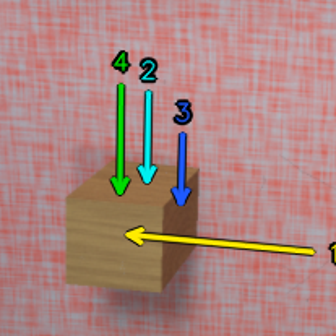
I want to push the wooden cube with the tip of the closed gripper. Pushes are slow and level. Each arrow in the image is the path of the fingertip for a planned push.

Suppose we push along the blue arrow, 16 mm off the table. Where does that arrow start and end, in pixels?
From (182, 134) to (180, 202)

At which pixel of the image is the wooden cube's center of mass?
(135, 223)

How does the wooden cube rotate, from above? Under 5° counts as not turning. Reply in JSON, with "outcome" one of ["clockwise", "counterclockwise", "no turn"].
{"outcome": "clockwise"}
